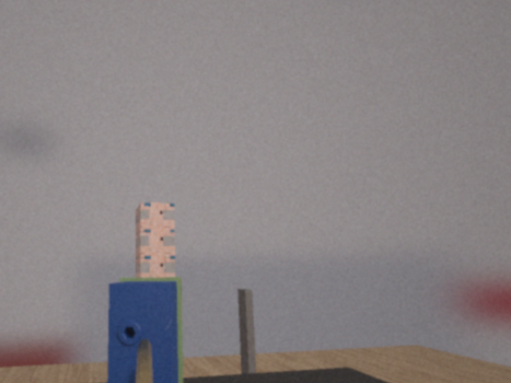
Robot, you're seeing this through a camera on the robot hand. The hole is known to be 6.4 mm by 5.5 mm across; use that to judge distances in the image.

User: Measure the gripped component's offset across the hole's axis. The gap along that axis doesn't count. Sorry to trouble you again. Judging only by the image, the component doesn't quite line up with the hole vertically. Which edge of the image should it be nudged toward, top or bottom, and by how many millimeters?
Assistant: Top, 1 mm
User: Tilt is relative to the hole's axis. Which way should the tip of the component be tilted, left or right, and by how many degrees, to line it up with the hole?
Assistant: Right, 9.5 degrees
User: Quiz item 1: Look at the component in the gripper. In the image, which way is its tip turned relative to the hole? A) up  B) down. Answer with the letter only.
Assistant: A
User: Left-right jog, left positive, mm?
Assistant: 12 mm
